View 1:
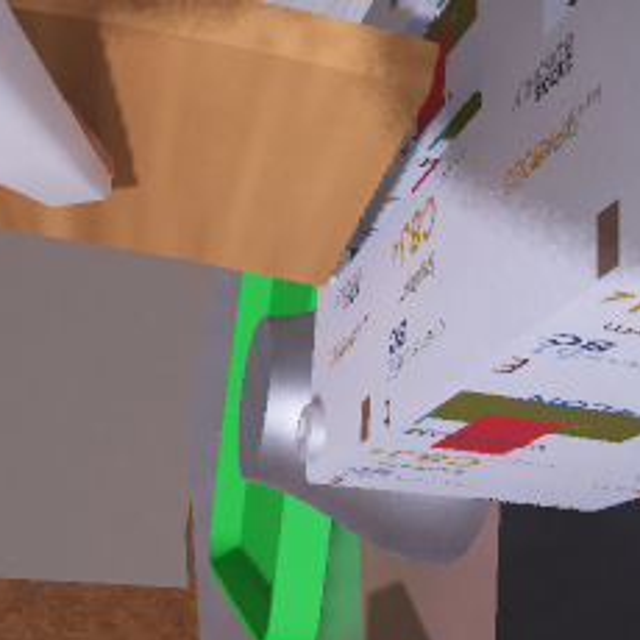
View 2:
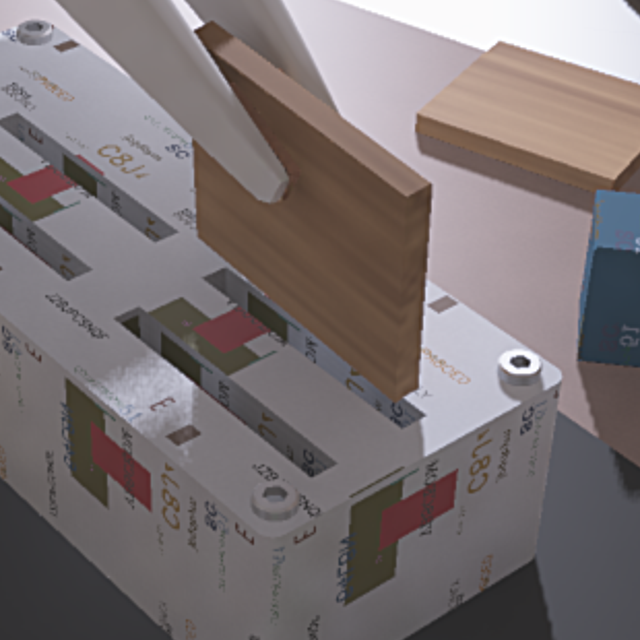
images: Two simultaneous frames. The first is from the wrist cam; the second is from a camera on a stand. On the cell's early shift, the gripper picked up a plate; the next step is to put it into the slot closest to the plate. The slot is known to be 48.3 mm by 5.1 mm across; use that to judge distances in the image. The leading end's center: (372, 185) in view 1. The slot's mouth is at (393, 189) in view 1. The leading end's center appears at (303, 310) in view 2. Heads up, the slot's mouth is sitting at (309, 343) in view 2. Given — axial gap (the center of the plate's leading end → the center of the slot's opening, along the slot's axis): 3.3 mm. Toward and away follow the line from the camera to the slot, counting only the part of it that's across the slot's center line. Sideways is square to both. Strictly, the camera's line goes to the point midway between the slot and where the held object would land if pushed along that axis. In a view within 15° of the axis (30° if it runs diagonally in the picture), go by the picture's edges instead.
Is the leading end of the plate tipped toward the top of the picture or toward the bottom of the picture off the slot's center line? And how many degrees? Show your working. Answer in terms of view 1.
Leading end at (372, 185)
20 mm back along its center line: (173, 144)
If it were straight, that would be at (171, 156)
The difference has a component of 12.4 px toward the top of the picture
At about 10.25 px/mm, that's 12.4 / 10.25 = 1.2 mm
Its back end leans asin(1.2 / 20) = 3° that way, so its leading end points toward the bottom of the picture
So: 3 degrees down
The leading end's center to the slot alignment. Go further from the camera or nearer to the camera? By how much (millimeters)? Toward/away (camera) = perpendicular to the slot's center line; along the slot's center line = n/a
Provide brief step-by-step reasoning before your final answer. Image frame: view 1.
View 1: leading end at (372, 185), slot at (393, 189)
View 2: leading end at (303, 310), slot at (309, 343)
Let g be the gap along the axis, d the offset away from view 1's camera, and s the offset downward in view 1
s ≈ 0.0 mm
In view 1 it looks 2.1 mm out along the axis: 0.97 g + 0.26 d = 2.1
In view 2 it looks 5.1 mm out along the axis: 0.79 g - 0.59 d + 0.17 s = 5.1
Solving: g = 3.3 mm, d = -4.2 mm
So: 4.2 mm further
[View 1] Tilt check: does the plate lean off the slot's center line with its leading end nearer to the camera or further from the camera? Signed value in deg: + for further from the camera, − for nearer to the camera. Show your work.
If it were straight, the plate would be seen about 76° from end-on
It's seen about 83° from end-on
Its back end leans 83 - 76 = 7° further from the camera, so its leading end points nearer to the camera
So: -7
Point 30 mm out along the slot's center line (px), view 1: (101, 148)
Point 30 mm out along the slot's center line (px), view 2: (316, 180)
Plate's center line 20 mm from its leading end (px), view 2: (304, 214)
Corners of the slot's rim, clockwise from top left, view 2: (201, 277), (226, 266), (427, 415), (402, 429)
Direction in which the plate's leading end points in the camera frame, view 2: [0.00, 0.66, 0.75]
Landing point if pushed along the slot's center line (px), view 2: (303, 327)
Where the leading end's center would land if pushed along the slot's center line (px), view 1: (404, 191)
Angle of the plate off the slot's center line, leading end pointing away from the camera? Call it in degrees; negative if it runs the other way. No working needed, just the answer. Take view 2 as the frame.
8
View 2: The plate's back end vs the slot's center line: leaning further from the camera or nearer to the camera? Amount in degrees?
8 degrees nearer
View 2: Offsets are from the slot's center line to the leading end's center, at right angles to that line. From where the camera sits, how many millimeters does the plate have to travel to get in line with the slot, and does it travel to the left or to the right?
1.2 mm, to the right
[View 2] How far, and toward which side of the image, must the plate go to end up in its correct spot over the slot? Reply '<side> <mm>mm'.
right 1.2mm
